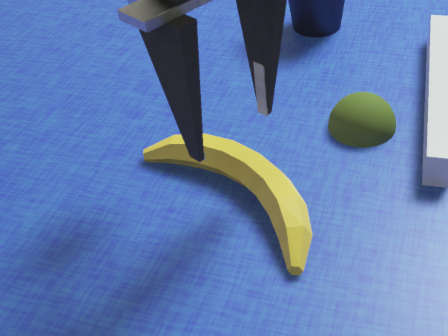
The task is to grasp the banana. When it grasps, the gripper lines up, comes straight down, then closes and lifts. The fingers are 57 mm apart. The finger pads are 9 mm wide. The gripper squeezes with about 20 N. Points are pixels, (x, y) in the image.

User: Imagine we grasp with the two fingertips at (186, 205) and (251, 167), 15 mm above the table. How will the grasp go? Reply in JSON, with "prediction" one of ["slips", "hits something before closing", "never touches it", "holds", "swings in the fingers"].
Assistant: {"prediction": "hits something before closing"}
